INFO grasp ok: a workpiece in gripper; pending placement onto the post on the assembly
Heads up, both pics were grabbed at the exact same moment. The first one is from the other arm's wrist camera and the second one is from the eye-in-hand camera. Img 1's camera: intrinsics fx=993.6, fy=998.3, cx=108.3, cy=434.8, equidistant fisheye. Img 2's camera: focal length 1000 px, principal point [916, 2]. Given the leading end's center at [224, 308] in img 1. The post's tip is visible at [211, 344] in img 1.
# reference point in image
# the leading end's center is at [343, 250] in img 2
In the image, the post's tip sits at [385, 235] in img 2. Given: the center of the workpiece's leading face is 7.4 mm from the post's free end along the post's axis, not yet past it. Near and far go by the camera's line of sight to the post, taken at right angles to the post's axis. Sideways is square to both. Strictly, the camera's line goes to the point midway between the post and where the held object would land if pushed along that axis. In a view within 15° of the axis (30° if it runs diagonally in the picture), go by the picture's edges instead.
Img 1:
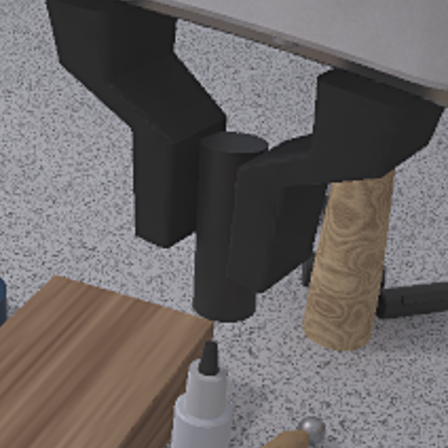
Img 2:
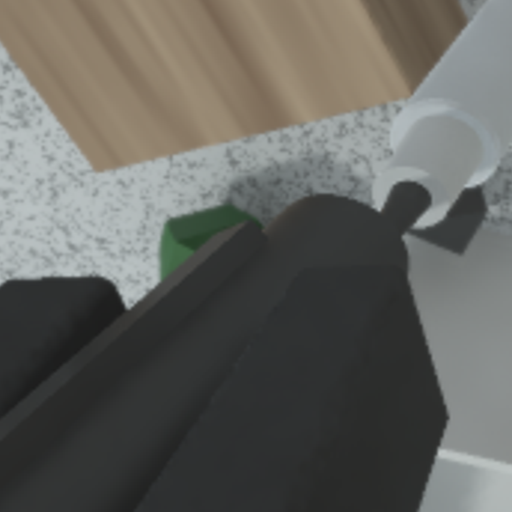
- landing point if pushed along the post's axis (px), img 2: [374, 206]
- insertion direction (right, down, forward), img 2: [-0.05, -0.43, 0.90]
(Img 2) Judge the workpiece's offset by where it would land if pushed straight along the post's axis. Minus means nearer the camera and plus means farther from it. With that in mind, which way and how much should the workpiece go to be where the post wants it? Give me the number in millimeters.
+3.1 mm
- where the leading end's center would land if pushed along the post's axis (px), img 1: [221, 335]
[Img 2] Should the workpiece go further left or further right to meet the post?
right
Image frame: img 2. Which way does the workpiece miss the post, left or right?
left
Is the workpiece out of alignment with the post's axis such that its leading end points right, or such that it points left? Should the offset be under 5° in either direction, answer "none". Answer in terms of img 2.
right
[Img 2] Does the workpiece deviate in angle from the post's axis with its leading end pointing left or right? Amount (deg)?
6.0° right
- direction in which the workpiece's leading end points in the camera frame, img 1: [0.00, 0.82, 0.57]
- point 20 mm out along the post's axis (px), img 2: [294, 371]
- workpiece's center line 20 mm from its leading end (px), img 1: [229, 224]
